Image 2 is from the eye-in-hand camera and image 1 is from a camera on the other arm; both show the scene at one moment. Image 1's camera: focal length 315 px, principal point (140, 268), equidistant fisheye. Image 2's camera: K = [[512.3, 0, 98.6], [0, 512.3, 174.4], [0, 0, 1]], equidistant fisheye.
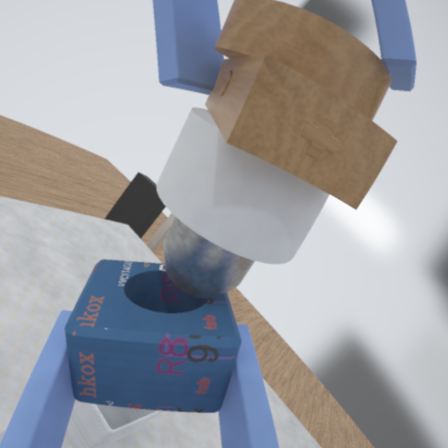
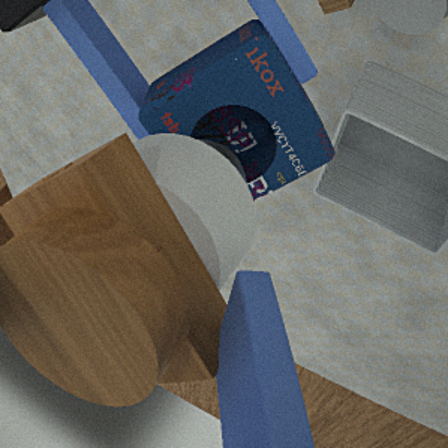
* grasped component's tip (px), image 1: (194, 276)
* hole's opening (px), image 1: (166, 289)
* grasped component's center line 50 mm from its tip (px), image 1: (288, 94)
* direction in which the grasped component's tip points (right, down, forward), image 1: [-0.31, 0.73, 0.60]
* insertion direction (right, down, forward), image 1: [-0.04, 0.90, 0.44]
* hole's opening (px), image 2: (233, 146)
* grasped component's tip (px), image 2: (213, 171)
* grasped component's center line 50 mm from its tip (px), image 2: (108, 285)
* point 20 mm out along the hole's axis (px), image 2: (234, 184)
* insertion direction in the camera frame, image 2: [0.22, -0.47, 0.86]
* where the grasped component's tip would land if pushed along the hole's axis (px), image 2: (213, 165)
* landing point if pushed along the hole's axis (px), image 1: (192, 287)

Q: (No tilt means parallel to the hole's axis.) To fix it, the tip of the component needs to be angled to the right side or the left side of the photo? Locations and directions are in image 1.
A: It needs to be angled to the right side.

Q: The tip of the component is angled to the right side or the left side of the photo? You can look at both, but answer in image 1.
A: It is angled to the left side.

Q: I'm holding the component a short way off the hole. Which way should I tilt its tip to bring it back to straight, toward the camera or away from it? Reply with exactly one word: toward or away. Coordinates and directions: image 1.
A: toward

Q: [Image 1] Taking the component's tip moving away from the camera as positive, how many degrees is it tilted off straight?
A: 11°

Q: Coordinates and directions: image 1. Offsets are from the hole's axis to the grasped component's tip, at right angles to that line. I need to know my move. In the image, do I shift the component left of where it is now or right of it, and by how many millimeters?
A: Left of it, 6.8 mm

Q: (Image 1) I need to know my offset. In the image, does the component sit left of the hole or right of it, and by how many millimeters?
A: Right of it, 6.8 mm

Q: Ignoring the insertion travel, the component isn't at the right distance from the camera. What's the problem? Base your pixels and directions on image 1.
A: It's too far from the camera.

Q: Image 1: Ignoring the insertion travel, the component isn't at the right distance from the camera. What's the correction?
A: Bring it closer to the camera.
